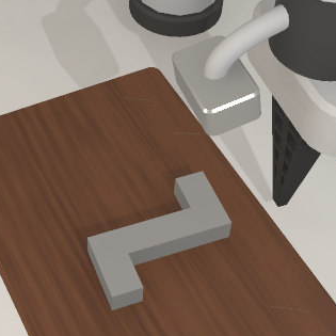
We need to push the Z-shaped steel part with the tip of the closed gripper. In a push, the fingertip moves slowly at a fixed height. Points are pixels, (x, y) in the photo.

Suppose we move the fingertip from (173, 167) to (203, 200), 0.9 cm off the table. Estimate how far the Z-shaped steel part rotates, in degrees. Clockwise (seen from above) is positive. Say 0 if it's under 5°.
18
